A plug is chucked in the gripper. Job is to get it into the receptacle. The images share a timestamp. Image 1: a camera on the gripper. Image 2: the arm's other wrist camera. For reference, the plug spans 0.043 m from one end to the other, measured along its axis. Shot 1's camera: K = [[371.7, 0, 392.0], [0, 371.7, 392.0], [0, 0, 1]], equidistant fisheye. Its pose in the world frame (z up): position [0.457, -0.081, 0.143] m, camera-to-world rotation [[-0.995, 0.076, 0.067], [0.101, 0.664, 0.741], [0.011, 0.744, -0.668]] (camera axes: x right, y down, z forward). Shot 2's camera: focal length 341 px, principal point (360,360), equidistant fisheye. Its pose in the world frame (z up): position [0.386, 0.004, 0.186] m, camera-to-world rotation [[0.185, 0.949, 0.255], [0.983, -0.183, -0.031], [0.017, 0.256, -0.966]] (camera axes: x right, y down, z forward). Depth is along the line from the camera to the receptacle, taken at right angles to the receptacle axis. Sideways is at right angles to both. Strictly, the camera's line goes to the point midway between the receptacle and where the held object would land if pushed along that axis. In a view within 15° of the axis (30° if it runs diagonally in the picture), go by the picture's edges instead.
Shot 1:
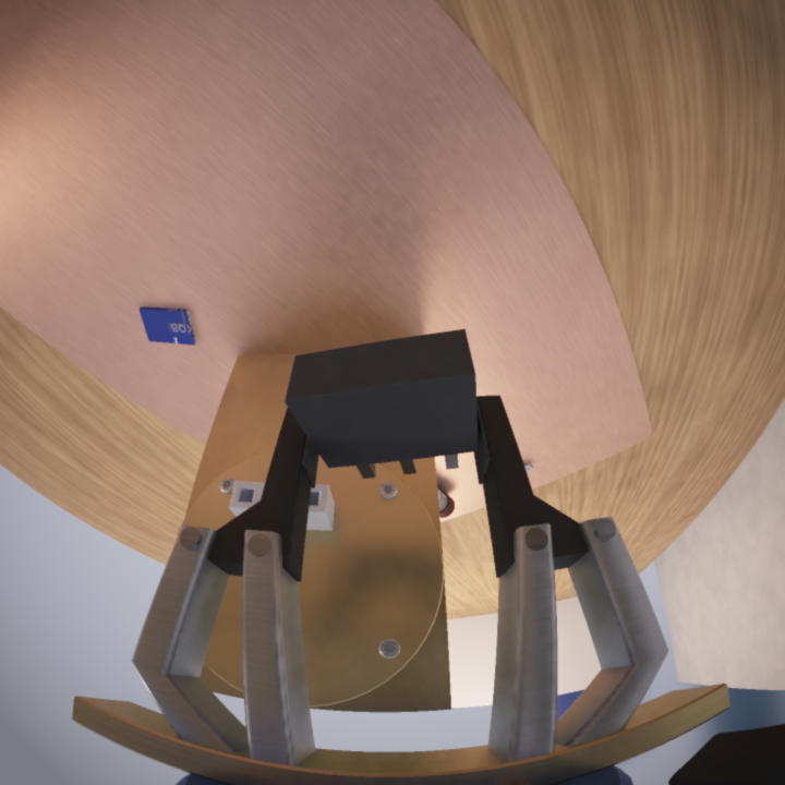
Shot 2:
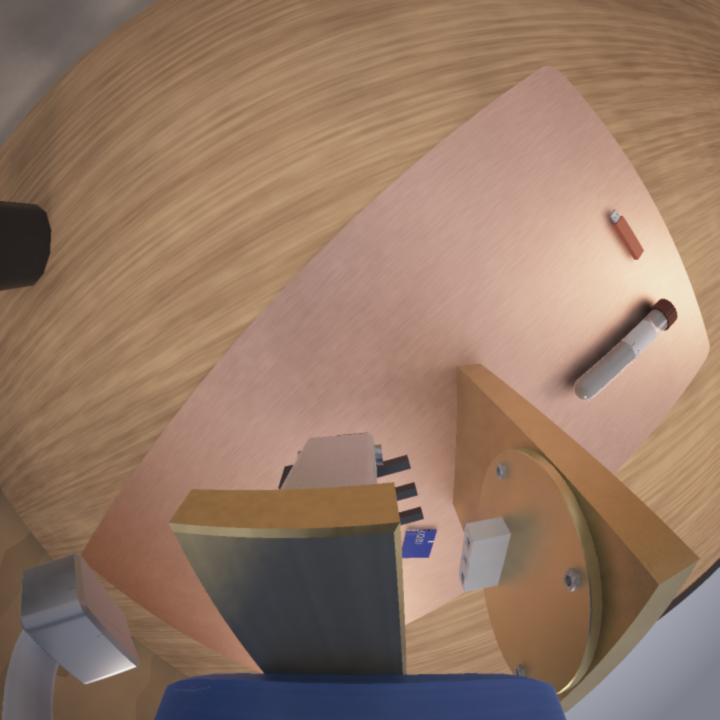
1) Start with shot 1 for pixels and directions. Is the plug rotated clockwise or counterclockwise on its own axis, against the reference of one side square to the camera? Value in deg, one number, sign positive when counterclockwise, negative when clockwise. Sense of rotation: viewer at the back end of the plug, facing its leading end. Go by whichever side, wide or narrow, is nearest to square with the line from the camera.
-13
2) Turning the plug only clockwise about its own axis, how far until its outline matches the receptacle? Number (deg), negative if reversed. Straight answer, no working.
0
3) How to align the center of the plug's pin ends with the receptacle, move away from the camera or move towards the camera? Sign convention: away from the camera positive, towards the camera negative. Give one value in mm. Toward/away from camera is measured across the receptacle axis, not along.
13.8
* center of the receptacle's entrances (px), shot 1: (277,496)
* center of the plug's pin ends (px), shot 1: (410,468)
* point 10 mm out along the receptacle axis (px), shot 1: (269,482)
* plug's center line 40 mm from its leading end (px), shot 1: (379,373)
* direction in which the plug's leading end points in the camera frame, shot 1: [0.19, 0.64, 0.74]
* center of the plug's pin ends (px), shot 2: (416,488)
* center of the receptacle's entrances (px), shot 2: (464,560)
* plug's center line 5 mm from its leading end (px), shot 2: (402,492)
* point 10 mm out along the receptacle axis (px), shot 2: (442,563)
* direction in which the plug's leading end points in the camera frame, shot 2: [0.96, -0.28, -0.04]
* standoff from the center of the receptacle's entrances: 21.6 mm
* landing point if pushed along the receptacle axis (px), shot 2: (475,480)
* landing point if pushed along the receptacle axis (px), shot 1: (407,500)
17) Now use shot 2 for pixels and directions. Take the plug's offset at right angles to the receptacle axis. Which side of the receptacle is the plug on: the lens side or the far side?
the lens side
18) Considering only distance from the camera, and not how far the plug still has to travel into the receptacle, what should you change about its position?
Move it farther from the camera
